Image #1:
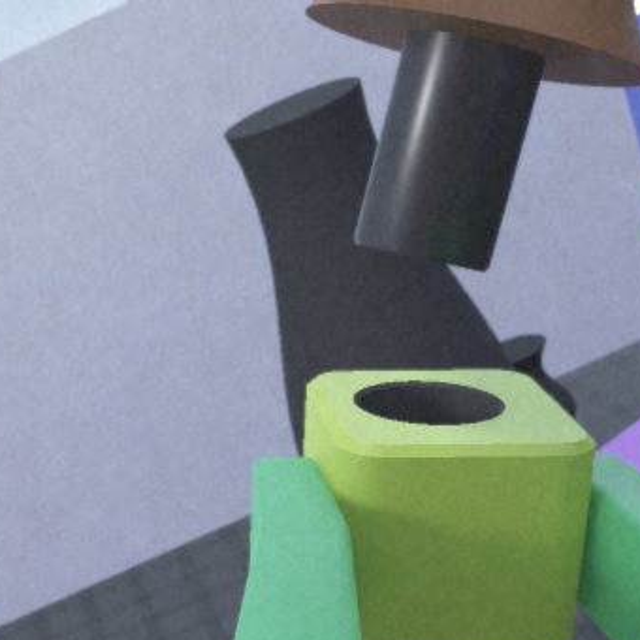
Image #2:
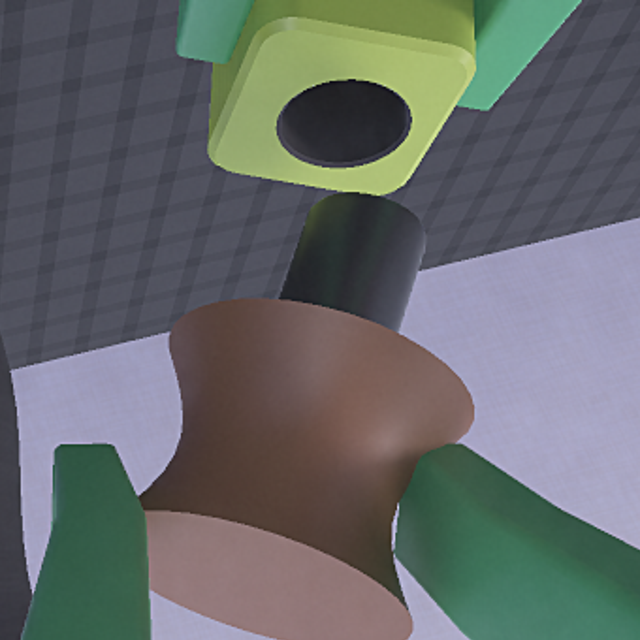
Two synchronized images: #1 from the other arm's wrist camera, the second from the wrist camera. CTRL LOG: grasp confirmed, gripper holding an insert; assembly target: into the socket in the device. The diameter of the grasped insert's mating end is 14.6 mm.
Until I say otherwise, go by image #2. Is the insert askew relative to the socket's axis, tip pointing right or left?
Right
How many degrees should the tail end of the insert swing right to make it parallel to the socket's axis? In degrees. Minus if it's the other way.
+15
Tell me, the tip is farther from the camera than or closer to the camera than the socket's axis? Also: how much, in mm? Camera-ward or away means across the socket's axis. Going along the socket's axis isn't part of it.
Closer, 0.7 mm
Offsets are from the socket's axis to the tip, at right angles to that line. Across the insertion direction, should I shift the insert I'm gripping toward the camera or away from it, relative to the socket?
I should shift it away from the camera.
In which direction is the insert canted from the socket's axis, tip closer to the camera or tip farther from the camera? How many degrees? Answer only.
Closer, 4°
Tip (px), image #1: [420, 258]
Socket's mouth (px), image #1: [428, 401]
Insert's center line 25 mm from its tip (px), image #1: [483, 18]
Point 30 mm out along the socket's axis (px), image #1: [450, 127]
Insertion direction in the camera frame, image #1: [0.01, 0.93, 0.37]
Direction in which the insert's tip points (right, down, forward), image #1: [-0.21, 0.95, 0.21]
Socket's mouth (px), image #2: [343, 125]
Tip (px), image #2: [367, 226]
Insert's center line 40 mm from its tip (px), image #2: [271, 518]
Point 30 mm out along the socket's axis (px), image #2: [340, 322]
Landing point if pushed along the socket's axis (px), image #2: [367, 120]
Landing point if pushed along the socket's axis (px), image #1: [408, 406]
